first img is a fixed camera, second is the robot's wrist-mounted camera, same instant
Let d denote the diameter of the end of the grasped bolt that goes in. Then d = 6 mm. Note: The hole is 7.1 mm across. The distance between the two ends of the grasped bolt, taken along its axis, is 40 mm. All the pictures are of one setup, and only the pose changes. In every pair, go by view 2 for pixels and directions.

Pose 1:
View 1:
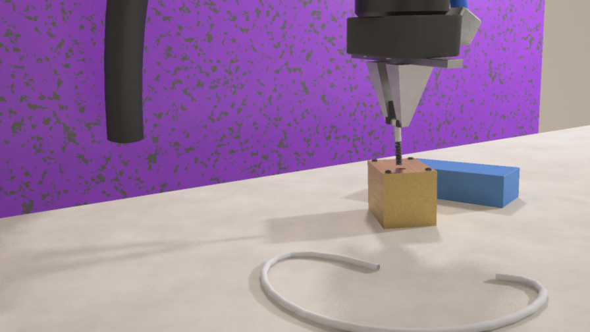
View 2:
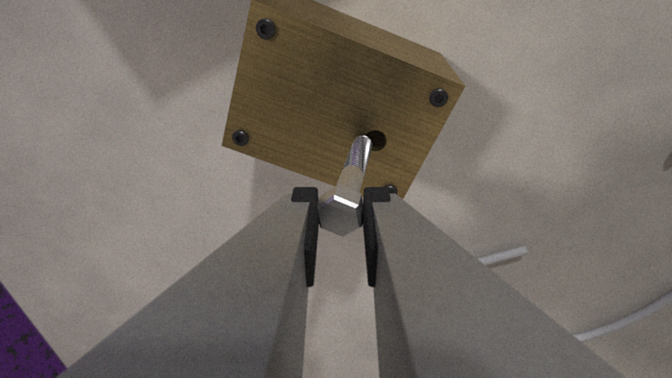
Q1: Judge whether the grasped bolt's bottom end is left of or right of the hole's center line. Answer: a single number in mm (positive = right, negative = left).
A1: -3.7
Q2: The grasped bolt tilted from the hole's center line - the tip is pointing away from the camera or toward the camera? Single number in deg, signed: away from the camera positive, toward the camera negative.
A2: 1
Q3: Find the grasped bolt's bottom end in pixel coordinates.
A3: x=362, y=144
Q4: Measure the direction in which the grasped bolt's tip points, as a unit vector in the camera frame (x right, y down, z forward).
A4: [0.18, -0.50, 0.85]

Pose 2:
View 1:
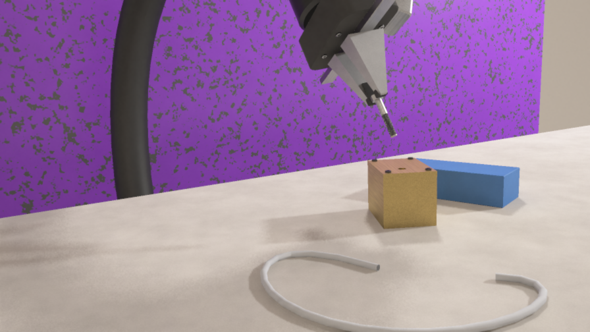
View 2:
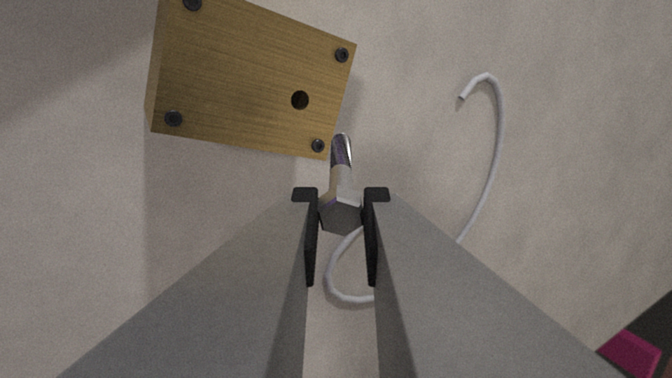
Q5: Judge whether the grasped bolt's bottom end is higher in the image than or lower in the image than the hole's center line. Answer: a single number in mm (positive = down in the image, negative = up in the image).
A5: 6.9
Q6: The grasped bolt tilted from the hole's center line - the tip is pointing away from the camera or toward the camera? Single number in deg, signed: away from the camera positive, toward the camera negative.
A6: 23
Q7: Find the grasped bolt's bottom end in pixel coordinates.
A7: x=340, y=141
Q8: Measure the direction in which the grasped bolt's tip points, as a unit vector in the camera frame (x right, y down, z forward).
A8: [0.00, -0.52, 0.85]

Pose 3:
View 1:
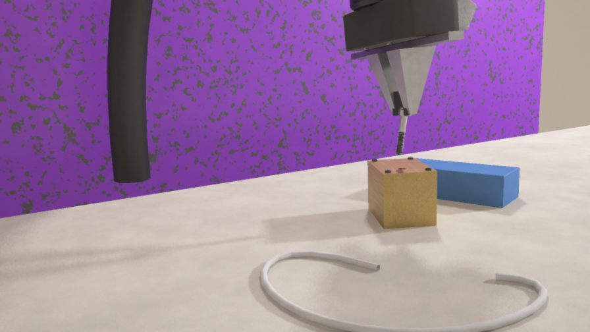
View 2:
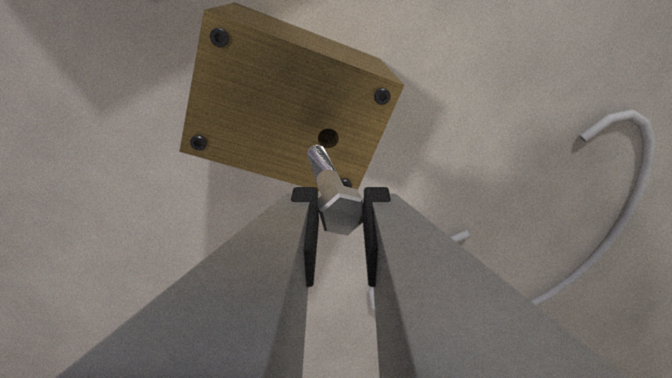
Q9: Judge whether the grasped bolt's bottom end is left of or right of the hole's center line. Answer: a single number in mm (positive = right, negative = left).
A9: -4.1
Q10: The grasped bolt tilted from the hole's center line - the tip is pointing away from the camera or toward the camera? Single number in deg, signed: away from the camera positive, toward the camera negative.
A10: 4
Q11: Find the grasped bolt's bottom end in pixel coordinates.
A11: x=316, y=153
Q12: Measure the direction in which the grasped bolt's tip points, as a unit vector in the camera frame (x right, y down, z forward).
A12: [-0.20, -0.42, 0.88]
